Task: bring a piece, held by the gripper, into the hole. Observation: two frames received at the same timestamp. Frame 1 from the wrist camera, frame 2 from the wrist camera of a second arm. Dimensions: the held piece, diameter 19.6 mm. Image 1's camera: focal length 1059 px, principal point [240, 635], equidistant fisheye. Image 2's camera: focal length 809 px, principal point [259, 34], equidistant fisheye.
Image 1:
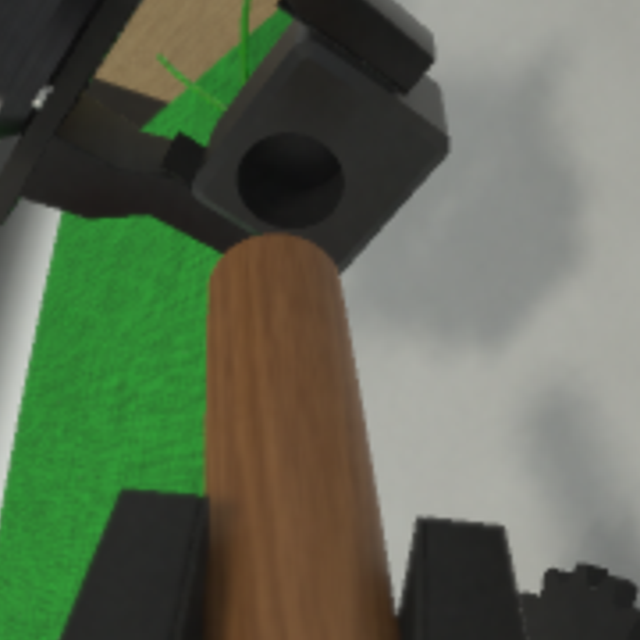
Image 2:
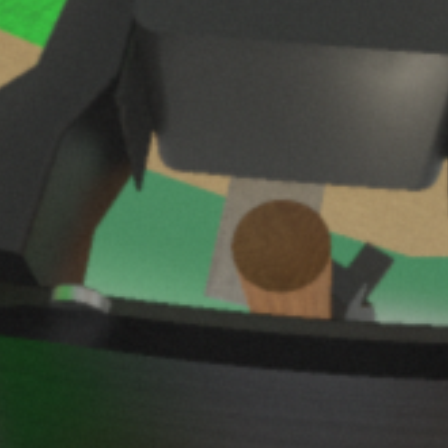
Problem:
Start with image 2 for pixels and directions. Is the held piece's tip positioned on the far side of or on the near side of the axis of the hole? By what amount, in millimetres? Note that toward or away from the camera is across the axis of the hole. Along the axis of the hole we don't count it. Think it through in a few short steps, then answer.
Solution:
Image 2: tip at [281, 245], hole at [270, 103]
Image 1: tip at [274, 292], hole at [290, 181]
Let g be the gap along the axis, d the offset away from image 2's camera, and s the offset to the right in image 2
s ≈ 2.9 mm
In image 2 it looks 27.7 mm out along the axis: 0.58 g - 0.81 d + 0.02 s = 27.7
In image 1 it looks 16.4 mm out along the axis: 0.41 g + 0.43 d - 0.8 s = 16.4
Solving: g = 46.5 mm, d = -0.8 mm
=> 0.8 mm to the near side
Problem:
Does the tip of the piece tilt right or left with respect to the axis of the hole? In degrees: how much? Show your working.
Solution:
Tip at [281, 245]
50 mm back along its center line: [290, 309]
If it were straight, that would be at [275, 329]
The difference has a component of 13.8 px right
At about 4.02 px/mm, that's 13.8 / 4.02 = 3.4 mm
Its rear end leans asin(3.4 / 50) = 4° that way, so its tip points left
=> 4° left
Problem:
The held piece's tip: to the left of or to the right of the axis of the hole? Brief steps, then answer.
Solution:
Tip at [281, 245], hole at [270, 103]
Gap along the axis ≈ 46.6 mm
Pushed straight in, it lands at [290, 108]
Its miss has a component of 20.0 px right
Scale that way ≈ 6.84 px/mm
Offset = 20.0 / 6.84 = 2.9 mm
=> Right
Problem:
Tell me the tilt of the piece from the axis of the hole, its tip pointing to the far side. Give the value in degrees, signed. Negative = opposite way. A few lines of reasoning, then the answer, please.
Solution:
Tip at [281, 245]
50 mm back along its center line: [290, 309]
If it were straight, that would be at [275, 329]
The difference has a component of 19.6 px to the far side
At about 3.67 px/mm, that's 19.6 / 3.67 = 5.3 mm
Its rear end leans asin(5.3 / 50) = 6° that way, so its tip points to the near side
=> -6
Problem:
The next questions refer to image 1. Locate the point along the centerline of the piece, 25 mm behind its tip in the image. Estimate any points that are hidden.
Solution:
[282, 392]
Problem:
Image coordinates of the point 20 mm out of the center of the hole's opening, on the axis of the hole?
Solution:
[281, 229]
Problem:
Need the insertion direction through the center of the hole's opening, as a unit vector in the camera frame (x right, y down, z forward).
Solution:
[0.11, -0.74, 0.66]
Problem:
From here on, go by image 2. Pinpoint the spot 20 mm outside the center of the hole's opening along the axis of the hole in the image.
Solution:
[268, 172]
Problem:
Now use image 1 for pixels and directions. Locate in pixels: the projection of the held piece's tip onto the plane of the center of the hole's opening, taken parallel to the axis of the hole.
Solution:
[296, 168]
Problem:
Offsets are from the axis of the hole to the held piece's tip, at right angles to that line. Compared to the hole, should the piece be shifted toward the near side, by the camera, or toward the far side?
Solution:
Toward the far side, 2.9 mm.
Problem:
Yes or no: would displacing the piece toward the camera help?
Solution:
No
